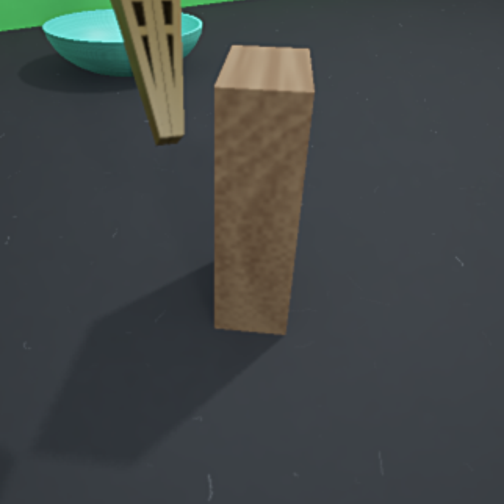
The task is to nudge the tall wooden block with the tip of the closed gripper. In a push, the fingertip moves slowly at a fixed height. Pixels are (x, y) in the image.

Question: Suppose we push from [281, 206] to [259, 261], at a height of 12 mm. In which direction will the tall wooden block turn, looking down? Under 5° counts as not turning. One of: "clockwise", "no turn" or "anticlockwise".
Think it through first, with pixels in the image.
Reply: In the image, it goes mostly down.
The center of mass is at [259, 194]. Projected to the push's height, it's at [255, 271].
The push's line passes through the center of mass.
Pushing down, through the center of mass, slides it with almost no turn.
Answer: no turn
